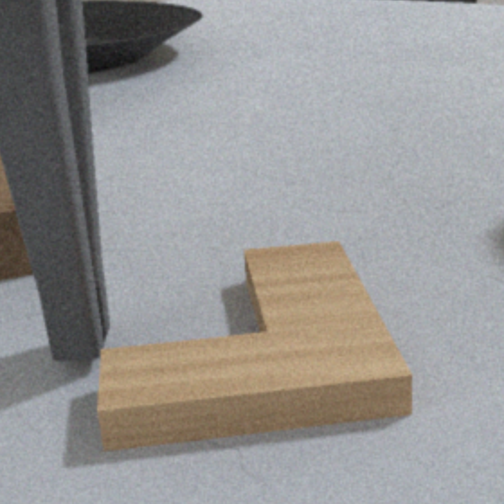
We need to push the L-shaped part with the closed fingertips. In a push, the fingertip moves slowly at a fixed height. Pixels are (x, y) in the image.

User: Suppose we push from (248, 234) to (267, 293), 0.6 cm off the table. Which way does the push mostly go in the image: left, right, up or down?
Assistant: down

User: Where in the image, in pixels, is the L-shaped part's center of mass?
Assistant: (279, 340)

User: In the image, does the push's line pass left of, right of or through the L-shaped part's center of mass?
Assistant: Through it

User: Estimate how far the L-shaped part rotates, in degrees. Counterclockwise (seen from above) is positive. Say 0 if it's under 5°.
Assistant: 0
